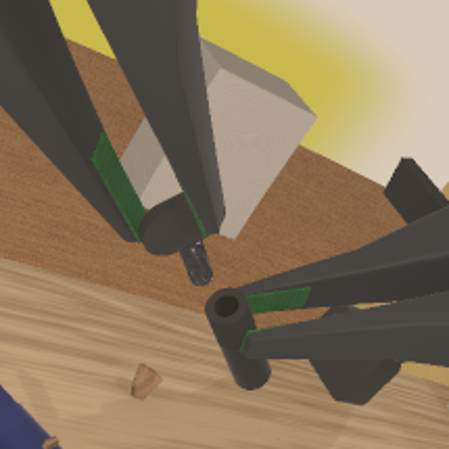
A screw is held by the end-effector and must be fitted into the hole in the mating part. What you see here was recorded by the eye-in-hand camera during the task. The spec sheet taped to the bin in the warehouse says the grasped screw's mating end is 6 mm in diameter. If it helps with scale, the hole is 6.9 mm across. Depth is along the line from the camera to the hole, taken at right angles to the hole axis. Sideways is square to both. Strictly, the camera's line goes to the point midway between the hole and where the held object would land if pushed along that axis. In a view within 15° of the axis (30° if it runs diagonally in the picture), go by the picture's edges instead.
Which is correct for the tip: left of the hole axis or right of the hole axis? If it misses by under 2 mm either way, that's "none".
left
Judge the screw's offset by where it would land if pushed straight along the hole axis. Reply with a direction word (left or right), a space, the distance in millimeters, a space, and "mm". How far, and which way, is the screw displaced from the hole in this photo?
left 3.1 mm
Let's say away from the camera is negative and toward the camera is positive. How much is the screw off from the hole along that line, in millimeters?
+1.1 mm
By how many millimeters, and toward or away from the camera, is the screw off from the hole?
1.1 mm toward the camera.
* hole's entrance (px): x=226, y=305
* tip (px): x=202, y=277
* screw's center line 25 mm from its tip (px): x=178, y=212
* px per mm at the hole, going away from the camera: 3.1
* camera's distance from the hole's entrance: 21.9 cm
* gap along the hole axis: 16.6 mm
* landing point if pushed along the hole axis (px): x=216, y=313
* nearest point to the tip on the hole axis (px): x=212, y=269
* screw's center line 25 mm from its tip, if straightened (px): x=177, y=212
